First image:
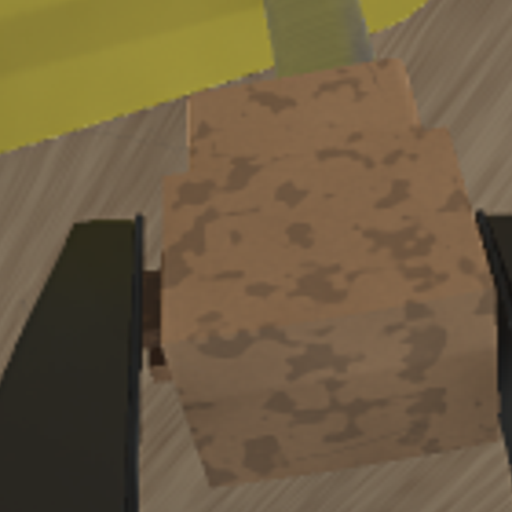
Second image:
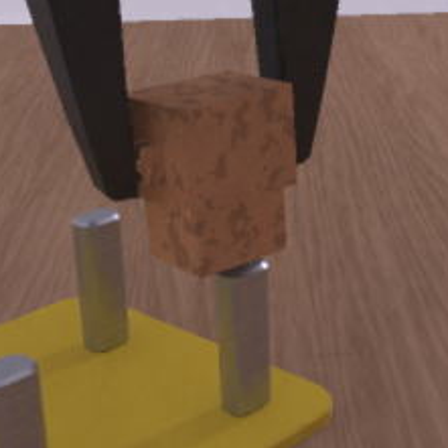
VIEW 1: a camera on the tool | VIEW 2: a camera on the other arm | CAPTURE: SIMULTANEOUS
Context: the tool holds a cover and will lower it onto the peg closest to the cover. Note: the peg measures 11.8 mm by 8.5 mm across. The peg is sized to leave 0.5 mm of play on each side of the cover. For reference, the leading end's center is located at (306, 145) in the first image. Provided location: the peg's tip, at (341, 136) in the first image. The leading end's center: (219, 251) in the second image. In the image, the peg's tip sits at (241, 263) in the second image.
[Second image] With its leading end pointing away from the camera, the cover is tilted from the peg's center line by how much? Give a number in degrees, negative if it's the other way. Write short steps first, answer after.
If it were straight, the cover would be seen about 68° from end-on
It's seen about 69° from end-on
Its back end leans 69 - 68 = 1° further from the camera, so its leading end points nearer to the camera
=> -1
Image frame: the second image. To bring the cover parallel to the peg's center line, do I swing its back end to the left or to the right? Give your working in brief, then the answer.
Leading end at (219, 251)
30 mm back along its center line: (206, 108)
If it were straight, that would be at (213, 109)
The difference has a component of 6.8 px to the left
At about 5.11 px/mm, that's 6.8 / 5.11 = 1.3 mm
Its back end leans asin(1.3 / 30) = 2° that way, so its leading end points to the right
=> right
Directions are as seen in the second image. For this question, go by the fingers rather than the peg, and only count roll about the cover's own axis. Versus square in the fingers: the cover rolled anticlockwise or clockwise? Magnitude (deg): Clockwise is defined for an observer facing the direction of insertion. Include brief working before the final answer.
Across its leading end, its midline runs from (173, 266) to (261, 237)
Square in the fingers, that would run from (168, 263) to (267, 240)
So it's rolled about 12° anticlockwise
=> anticlockwise, 12°
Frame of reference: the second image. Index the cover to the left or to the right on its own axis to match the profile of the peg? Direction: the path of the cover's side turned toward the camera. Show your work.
Across its leading end, its midline runs from (173, 266) to (261, 237)
Matched to the peg, that would run from (179, 268) to (255, 235)
So it's rolled about 9° to the left
=> right
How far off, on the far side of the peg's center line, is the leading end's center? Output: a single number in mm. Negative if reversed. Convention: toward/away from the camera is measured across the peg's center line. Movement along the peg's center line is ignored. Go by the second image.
-0.3
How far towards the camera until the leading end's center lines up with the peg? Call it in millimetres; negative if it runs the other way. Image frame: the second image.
-0.3
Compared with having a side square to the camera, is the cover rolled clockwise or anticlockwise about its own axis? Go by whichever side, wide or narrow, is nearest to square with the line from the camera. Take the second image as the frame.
anticlockwise
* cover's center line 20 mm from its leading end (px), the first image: (326, 281)
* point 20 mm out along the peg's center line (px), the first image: (371, 271)
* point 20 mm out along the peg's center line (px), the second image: (238, 171)
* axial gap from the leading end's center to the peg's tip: 3.0 mm
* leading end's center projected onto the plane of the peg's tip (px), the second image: (219, 264)
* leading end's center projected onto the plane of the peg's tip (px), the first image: (303, 126)
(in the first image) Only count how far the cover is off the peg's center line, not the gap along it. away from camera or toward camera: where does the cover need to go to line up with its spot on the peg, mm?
away from camera, 2.6 mm
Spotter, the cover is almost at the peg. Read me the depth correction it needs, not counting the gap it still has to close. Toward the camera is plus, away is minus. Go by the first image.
-2.6 mm
